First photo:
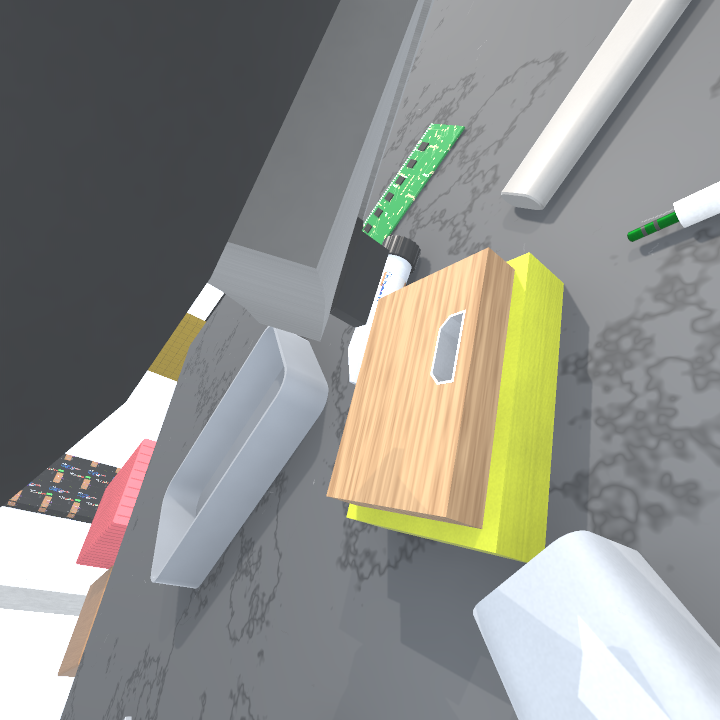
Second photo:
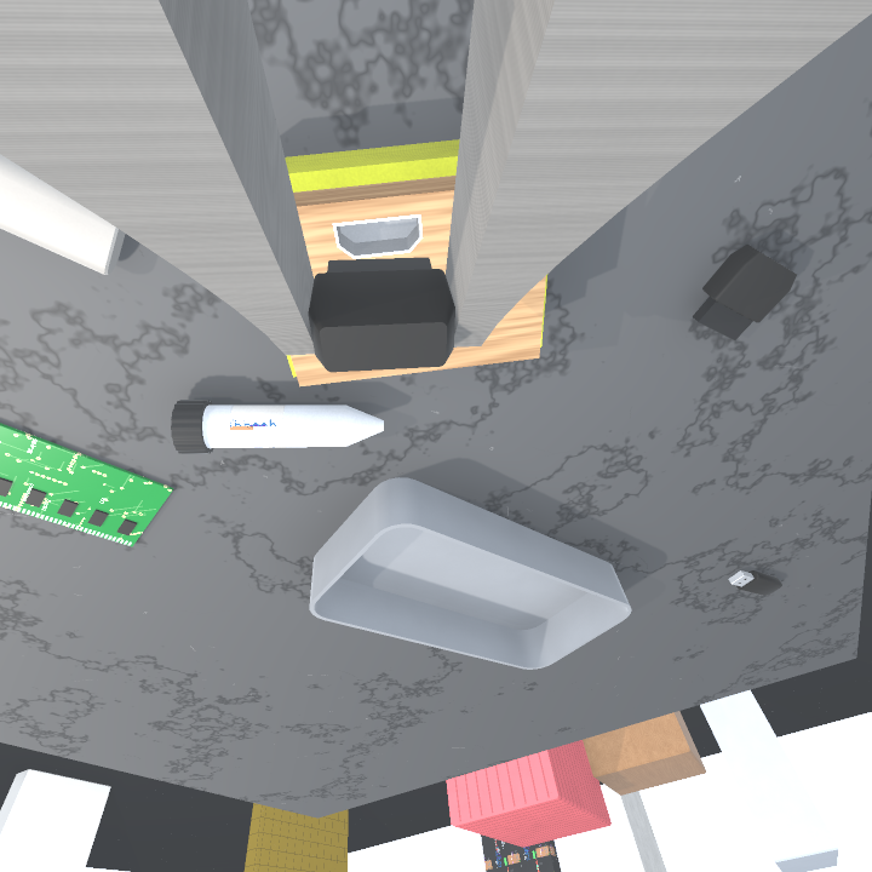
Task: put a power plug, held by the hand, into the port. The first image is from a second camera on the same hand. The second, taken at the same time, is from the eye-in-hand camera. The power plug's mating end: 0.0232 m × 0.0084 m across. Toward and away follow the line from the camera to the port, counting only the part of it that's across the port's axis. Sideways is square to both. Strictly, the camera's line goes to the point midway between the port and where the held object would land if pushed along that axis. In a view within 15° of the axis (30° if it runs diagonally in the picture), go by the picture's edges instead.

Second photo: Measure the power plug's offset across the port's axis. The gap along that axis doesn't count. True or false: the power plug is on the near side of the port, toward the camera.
True
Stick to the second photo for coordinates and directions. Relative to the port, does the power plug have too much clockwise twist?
Yes.
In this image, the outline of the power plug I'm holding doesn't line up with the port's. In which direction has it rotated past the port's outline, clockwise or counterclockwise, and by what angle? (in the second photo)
Clockwise, 4.5°.
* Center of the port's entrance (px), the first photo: [446, 347]
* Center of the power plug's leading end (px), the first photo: [369, 290]
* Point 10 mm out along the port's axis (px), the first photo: [425, 334]
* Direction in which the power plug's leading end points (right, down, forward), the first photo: [0.78, 0.41, 0.48]
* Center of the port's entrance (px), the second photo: [379, 237]
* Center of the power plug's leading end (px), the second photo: [380, 275]
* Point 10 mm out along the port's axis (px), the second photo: [380, 250]
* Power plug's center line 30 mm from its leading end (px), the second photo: [384, 340]
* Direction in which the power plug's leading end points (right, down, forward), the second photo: [-0.11, -0.65, 0.75]
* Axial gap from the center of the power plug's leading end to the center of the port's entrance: 35.6 mm
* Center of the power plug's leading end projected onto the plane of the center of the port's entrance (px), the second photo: [377, 224]
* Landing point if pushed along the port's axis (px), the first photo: [455, 345]
